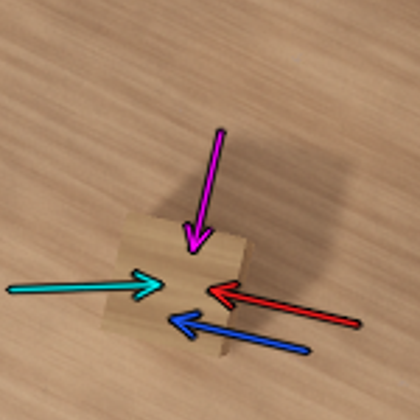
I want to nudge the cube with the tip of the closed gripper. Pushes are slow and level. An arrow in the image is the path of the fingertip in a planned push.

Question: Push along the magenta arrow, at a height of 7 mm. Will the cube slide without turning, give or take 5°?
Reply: Yes.

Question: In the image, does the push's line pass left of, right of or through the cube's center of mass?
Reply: Through it

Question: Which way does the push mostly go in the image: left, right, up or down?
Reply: down

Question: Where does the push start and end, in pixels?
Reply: From (221, 132) to (193, 249)
